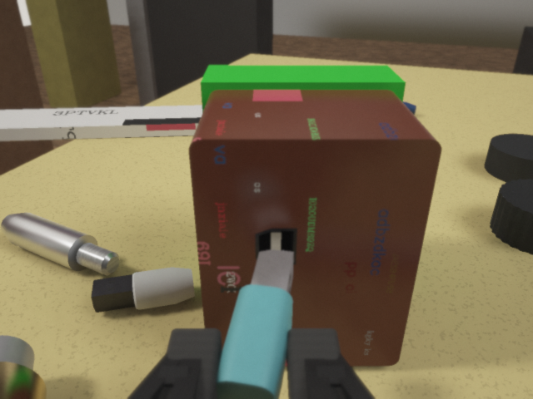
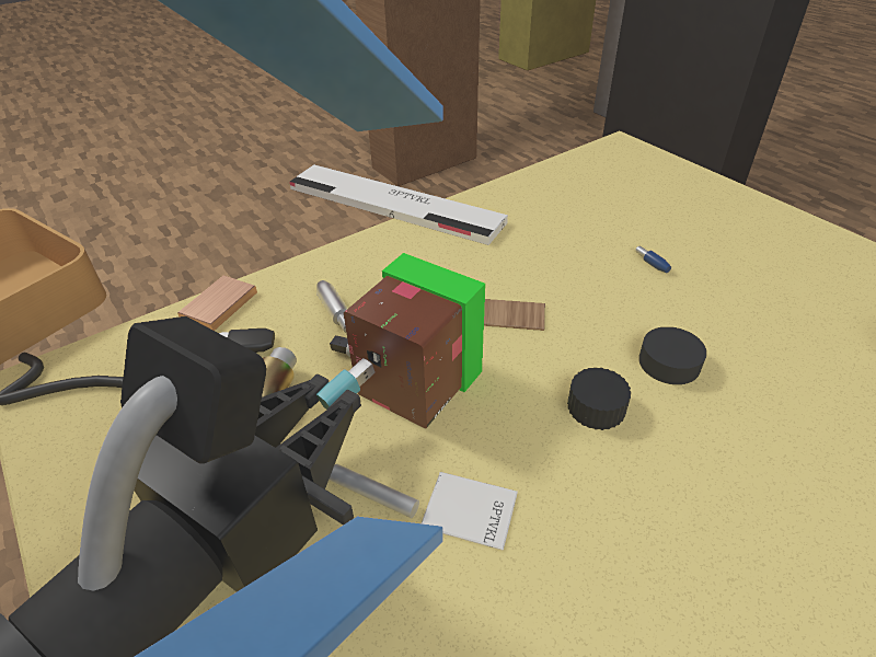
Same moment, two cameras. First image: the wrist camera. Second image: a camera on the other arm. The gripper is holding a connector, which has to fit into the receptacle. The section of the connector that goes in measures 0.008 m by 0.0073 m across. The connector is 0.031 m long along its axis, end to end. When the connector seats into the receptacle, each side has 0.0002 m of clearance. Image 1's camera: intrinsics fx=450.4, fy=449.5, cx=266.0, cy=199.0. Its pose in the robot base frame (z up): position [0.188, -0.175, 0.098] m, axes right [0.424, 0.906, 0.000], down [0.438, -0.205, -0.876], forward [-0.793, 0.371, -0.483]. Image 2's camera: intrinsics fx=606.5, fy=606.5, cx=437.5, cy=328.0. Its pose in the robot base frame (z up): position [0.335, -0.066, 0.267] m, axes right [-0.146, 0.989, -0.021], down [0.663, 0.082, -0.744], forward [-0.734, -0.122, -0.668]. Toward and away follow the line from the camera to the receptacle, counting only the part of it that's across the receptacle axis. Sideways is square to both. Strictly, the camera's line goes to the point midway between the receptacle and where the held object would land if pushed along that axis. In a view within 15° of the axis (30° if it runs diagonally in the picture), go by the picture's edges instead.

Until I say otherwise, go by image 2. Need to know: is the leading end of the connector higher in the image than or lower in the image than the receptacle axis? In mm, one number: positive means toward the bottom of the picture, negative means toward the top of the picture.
0.6
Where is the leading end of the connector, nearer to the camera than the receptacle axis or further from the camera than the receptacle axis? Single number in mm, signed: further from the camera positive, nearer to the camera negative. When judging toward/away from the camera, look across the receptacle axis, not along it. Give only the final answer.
0.7
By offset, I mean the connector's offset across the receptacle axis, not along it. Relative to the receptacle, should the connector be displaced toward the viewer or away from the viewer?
Toward the viewer
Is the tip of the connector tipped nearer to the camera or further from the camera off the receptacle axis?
Nearer
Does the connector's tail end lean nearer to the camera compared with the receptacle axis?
No
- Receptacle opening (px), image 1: [275, 246]
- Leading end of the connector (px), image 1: [276, 262]
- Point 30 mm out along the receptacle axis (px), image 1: [279, 350]
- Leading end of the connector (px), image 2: [369, 364]
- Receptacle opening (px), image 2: [374, 358]
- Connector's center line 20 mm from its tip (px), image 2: [341, 389]
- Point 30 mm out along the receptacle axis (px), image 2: [337, 393]
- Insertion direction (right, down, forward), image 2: [0.55, -0.57, 0.61]
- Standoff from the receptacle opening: 4.5 mm
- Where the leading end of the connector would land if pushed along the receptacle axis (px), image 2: [374, 359]
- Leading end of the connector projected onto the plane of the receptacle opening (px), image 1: [276, 249]
